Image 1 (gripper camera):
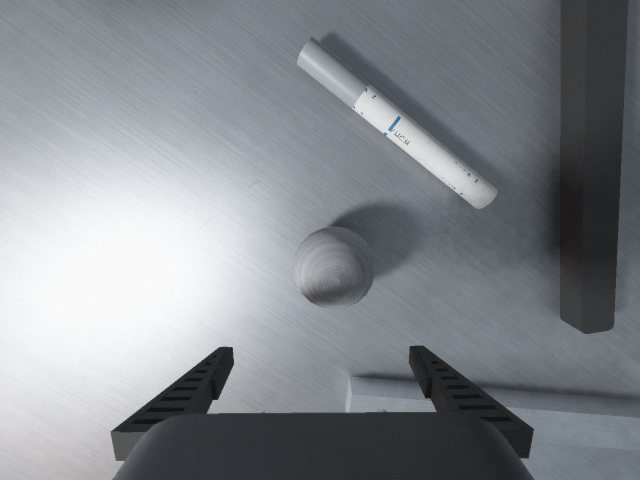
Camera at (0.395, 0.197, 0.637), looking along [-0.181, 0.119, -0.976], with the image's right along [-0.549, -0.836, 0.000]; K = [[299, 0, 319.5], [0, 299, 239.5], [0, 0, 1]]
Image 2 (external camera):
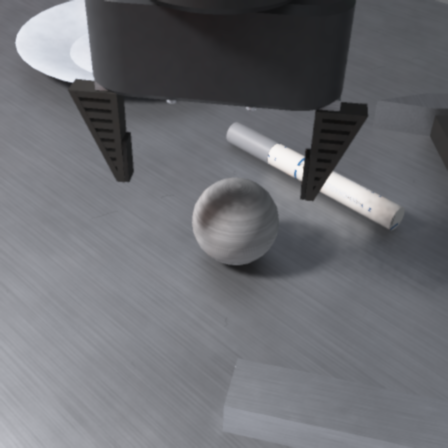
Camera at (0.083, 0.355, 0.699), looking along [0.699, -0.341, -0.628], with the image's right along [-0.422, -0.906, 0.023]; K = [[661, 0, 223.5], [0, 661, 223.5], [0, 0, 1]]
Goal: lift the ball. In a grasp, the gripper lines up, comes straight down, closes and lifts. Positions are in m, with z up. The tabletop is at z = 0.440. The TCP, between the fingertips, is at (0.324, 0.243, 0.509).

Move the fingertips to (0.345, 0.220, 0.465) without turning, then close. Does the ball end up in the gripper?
Yes.
